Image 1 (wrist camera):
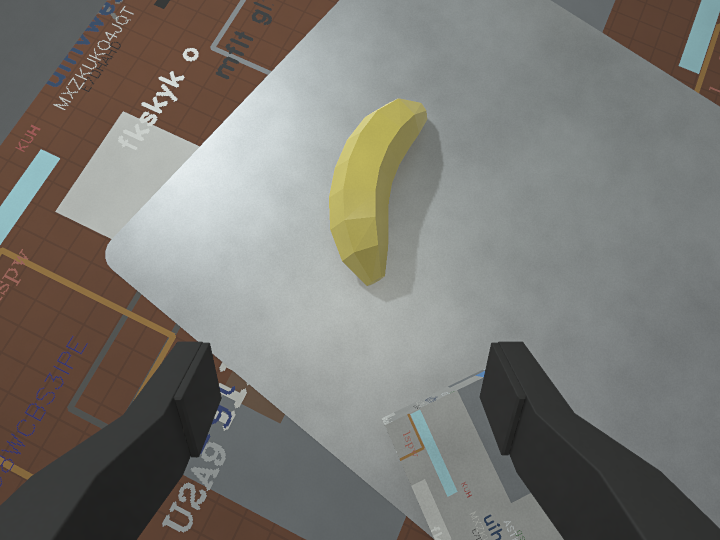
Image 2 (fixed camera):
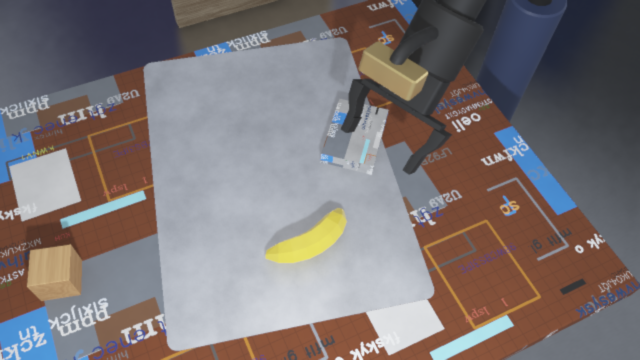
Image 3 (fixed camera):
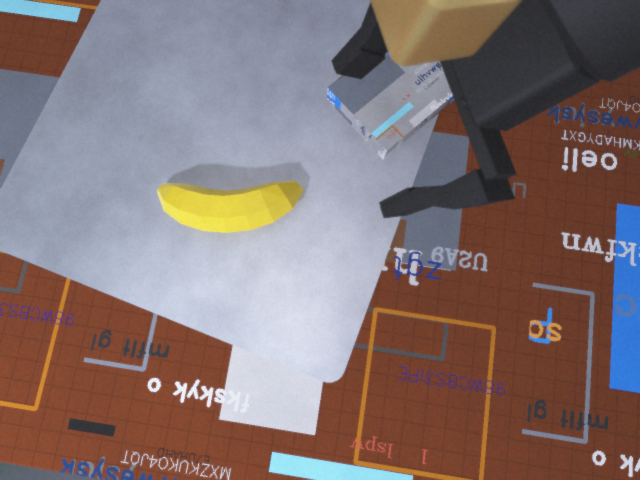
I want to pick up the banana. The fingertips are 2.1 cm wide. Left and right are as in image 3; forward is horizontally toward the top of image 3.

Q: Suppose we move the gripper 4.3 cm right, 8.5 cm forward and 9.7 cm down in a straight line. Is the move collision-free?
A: No
